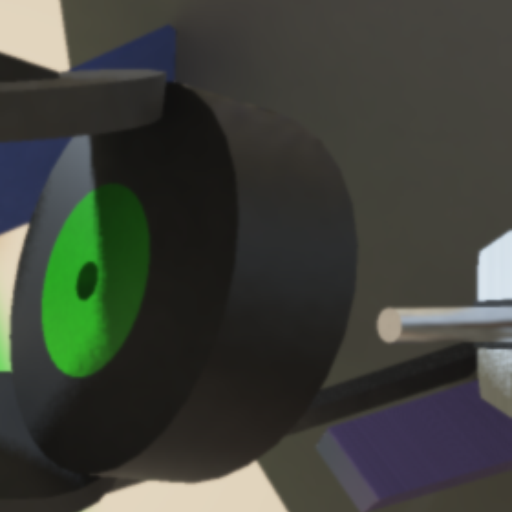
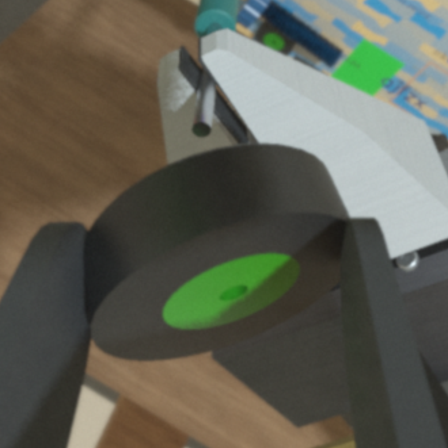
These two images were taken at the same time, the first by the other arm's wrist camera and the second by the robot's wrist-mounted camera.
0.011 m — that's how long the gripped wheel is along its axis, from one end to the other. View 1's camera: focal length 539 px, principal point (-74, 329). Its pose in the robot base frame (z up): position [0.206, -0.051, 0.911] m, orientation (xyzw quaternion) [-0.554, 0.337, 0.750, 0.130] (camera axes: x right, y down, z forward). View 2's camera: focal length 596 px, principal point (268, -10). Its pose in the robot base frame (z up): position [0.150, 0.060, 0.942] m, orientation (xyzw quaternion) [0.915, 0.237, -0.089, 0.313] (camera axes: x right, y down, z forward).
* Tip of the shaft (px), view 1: (389, 325)
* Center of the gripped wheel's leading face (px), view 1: (181, 298)
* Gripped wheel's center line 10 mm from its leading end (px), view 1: (92, 282)
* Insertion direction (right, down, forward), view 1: [0.99, -0.01, -0.15]
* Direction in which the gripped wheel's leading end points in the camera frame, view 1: [0.96, 0.15, 0.24]
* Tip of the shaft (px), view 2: (201, 129)
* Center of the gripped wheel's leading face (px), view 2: (212, 219)
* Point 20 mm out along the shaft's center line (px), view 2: (189, 219)
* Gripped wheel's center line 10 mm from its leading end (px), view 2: (232, 288)
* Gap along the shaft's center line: 20 mm
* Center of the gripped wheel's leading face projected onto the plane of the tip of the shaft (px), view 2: (220, 130)
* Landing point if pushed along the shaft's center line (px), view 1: (402, 295)
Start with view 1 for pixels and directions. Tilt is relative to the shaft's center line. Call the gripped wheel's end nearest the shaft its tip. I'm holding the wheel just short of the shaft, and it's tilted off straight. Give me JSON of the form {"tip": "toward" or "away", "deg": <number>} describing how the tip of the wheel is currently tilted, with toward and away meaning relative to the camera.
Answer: {"tip": "away", "deg": 22.0}
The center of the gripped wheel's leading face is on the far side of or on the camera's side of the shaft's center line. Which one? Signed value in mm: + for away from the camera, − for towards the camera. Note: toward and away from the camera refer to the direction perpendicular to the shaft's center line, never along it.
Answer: -2
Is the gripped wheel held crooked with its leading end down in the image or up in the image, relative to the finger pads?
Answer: Down
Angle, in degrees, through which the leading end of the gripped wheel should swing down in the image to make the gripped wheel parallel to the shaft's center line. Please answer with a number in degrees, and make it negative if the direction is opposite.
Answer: -9.3
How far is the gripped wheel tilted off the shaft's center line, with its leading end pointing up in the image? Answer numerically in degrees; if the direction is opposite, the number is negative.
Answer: -9.3
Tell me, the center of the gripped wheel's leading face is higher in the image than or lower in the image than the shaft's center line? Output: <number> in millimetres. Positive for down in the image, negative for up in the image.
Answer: -3
